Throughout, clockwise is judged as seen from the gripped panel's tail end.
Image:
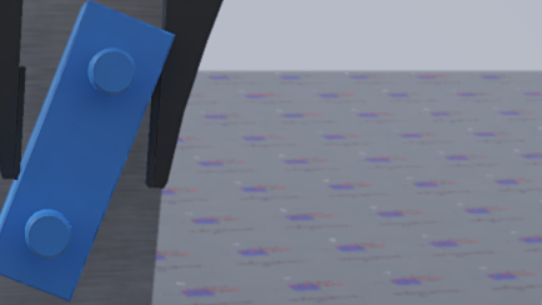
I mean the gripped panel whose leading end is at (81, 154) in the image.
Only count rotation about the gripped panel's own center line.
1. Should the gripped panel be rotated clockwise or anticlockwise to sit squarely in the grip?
clockwise
